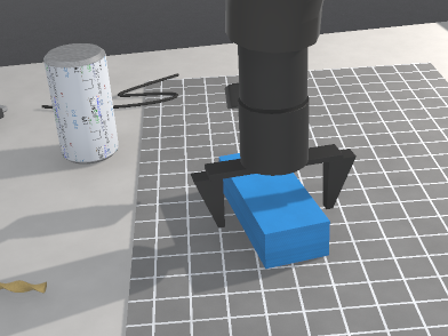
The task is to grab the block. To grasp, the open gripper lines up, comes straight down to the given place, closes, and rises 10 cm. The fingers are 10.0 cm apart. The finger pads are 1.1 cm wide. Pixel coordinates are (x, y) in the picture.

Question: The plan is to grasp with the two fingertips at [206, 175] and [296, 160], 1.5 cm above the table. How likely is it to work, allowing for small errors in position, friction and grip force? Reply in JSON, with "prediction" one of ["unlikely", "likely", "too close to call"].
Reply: {"prediction": "too close to call"}
